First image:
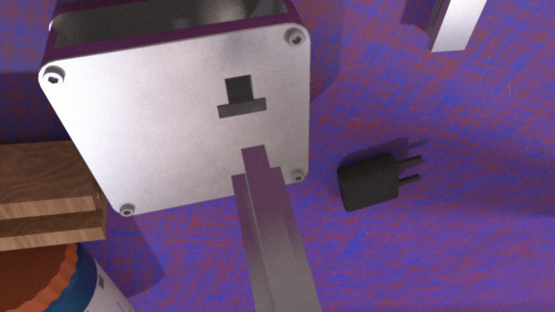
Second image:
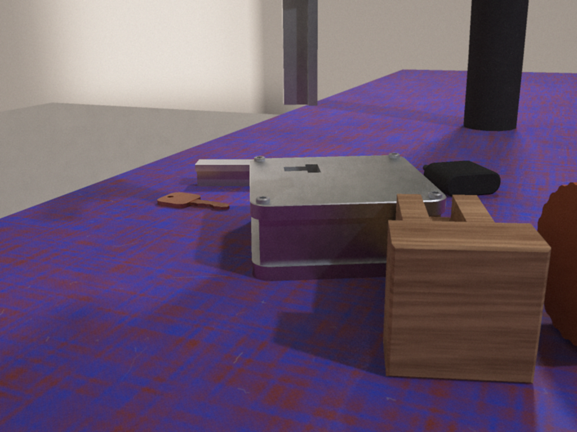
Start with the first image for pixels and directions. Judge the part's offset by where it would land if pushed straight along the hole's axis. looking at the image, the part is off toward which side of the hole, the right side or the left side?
the left side
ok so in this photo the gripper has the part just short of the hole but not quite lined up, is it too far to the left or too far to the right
too far to the left
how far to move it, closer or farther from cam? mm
farther, 0.9 mm
